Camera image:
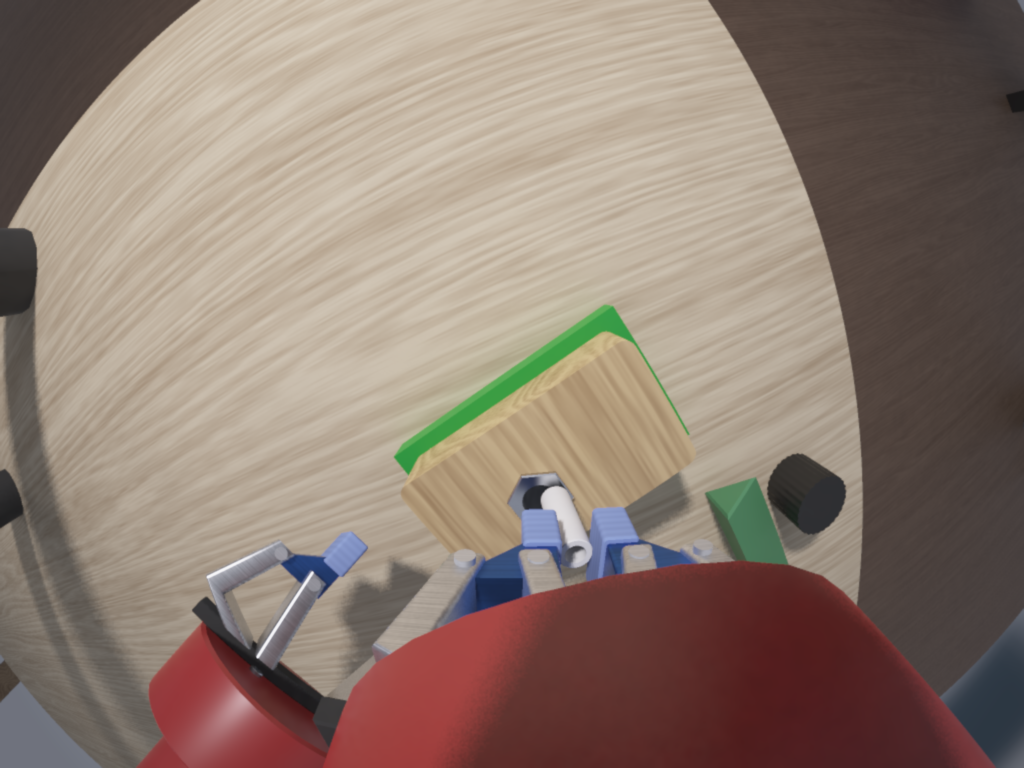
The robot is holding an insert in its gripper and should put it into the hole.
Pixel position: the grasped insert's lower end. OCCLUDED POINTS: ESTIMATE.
(555, 499)

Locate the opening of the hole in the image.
(540, 501)

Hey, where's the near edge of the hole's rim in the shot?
(537, 485)

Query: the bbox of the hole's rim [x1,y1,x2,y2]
[522, 485, 558, 517]

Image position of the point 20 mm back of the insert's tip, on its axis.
(567, 532)

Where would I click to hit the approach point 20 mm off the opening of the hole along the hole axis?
(544, 534)

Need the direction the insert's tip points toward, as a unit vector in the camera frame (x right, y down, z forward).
[-0.08, -0.22, 0.97]

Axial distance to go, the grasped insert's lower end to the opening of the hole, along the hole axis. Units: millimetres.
2.2 mm

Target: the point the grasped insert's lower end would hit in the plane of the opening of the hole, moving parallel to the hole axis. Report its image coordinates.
(554, 496)

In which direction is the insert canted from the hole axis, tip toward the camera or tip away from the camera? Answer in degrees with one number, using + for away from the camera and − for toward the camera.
-1

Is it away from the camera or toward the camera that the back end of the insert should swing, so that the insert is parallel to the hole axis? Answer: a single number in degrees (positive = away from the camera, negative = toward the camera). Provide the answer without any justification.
-1

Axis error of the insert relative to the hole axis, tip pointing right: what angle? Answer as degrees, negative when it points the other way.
-4

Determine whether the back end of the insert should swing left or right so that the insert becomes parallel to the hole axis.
Left

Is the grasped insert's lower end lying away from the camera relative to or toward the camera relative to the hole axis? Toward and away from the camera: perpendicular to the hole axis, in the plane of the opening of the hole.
Toward

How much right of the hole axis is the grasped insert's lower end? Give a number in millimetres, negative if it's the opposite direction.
4.8

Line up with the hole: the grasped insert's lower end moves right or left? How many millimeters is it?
4.8 mm left
